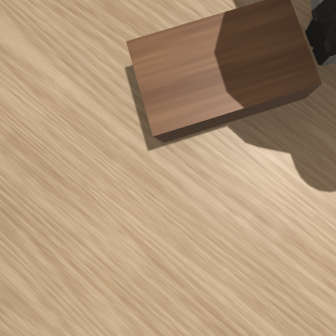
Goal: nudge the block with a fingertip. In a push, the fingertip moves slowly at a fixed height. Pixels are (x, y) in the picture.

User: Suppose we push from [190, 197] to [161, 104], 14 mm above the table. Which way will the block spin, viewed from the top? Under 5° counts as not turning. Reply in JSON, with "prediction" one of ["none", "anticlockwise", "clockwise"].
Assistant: {"prediction": "clockwise"}

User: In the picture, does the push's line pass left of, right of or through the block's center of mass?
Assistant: Left of it

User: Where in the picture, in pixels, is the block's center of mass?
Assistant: [222, 72]

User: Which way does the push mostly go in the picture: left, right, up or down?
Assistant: up
